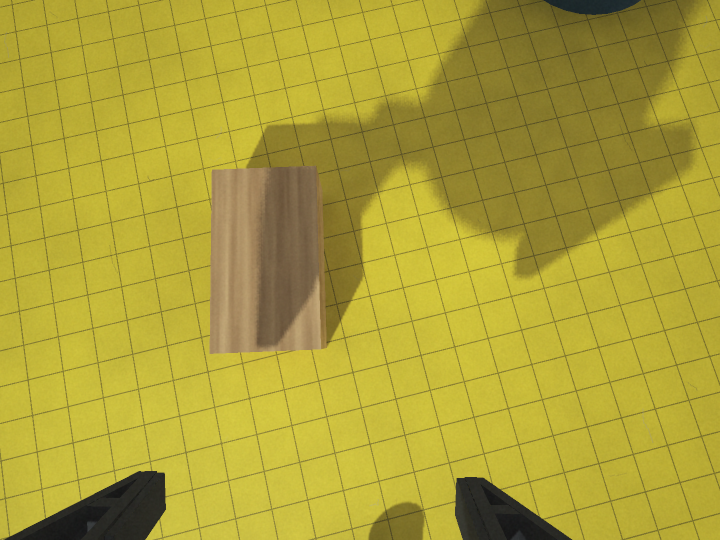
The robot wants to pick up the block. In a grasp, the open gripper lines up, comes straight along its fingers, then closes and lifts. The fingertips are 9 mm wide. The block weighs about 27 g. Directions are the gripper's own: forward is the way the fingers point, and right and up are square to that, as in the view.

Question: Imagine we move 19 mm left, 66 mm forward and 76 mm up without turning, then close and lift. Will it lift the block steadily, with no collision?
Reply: Yes.

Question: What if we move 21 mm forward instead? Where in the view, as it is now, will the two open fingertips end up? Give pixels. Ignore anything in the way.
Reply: (201, 442) and (438, 446)

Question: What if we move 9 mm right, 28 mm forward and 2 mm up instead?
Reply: (243, 424) and (467, 428)

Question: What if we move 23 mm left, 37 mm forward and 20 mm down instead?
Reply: (148, 478) and (353, 481)

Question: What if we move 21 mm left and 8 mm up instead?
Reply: (69, 454) and (360, 459)

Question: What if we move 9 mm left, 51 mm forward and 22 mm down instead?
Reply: (207, 460) and (393, 464)
